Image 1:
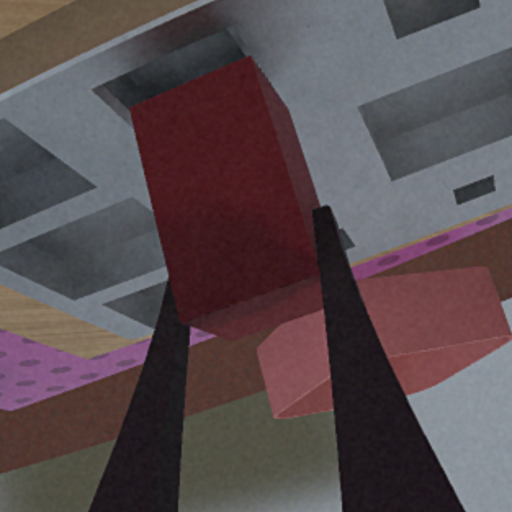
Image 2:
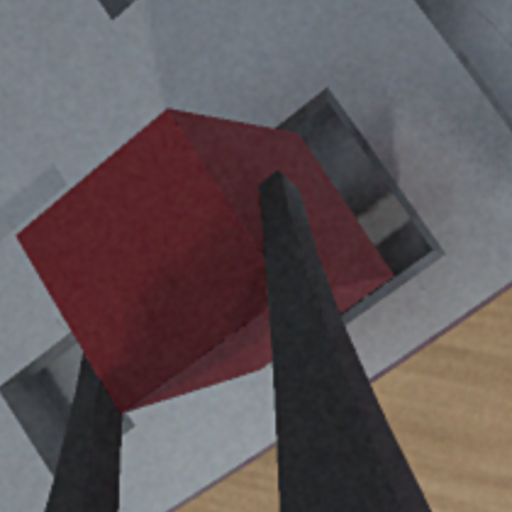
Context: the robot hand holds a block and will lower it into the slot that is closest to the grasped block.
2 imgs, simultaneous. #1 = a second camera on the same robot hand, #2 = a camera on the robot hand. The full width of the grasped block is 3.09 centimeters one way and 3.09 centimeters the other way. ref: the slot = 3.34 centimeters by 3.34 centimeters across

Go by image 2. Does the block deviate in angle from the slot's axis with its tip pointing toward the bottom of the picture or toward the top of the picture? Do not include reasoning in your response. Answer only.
Down
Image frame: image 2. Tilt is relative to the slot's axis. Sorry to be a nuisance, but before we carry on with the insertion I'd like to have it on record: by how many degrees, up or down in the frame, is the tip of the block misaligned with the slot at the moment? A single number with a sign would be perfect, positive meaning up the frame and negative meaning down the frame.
-4°
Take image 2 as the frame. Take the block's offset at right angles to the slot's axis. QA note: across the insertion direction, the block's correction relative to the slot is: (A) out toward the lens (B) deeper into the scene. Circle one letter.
A
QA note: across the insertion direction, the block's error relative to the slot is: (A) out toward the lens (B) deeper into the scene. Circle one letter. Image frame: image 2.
B
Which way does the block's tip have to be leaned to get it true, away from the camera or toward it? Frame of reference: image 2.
Away
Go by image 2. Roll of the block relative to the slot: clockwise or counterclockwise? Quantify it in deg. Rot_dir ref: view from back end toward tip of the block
0°
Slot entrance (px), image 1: [191, 94]
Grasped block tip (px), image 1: [212, 107]
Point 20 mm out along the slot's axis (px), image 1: [208, 161]
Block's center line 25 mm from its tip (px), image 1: [238, 198]
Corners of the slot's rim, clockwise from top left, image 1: [101, 90], [228, 33], [273, 100], [161, 146]
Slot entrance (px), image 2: [307, 228]
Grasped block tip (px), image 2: [279, 253]
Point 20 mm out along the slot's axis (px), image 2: [271, 236]
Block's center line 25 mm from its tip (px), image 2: [223, 257]
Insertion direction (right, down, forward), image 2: [0.40, -0.06, 0.92]
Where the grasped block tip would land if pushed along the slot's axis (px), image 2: [291, 249]
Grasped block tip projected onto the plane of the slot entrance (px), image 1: [206, 84]
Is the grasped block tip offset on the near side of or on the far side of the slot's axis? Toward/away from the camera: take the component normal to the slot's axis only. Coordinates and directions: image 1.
Near side
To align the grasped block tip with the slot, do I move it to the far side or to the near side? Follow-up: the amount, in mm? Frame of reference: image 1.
3 mm to the far side
